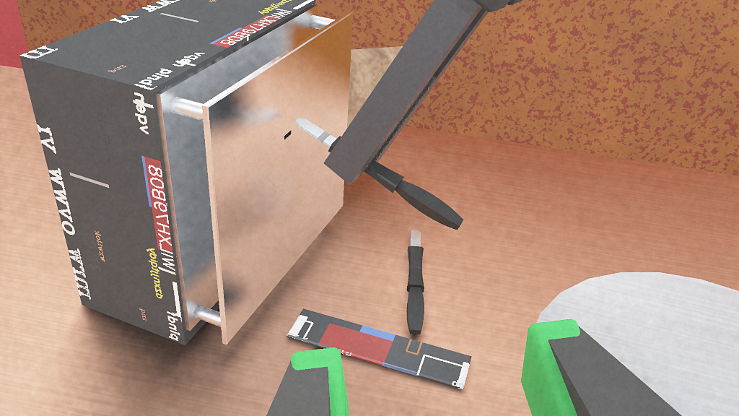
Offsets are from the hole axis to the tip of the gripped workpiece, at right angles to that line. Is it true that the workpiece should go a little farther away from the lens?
Yes
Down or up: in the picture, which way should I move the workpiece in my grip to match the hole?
down
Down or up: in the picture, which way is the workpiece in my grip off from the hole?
up
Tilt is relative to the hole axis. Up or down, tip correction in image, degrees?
Down 17.7°
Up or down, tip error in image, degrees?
Up 17.7°
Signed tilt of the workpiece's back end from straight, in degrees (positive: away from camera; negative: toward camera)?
+9.3°
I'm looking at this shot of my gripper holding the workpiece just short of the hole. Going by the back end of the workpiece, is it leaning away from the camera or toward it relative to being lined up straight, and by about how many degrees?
Away from the camera, 9.3°
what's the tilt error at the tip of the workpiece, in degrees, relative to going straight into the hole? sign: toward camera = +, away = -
+9.3°
